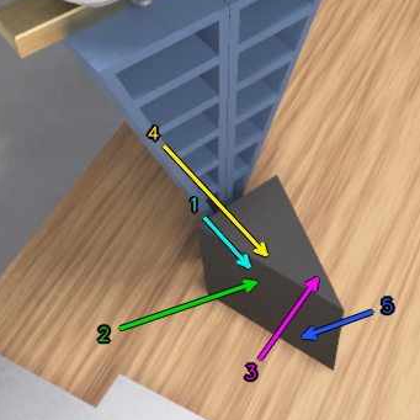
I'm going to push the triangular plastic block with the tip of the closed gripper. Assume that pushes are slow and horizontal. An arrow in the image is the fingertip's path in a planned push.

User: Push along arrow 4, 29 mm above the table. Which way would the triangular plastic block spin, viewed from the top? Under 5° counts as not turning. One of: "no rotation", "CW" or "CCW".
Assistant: no rotation
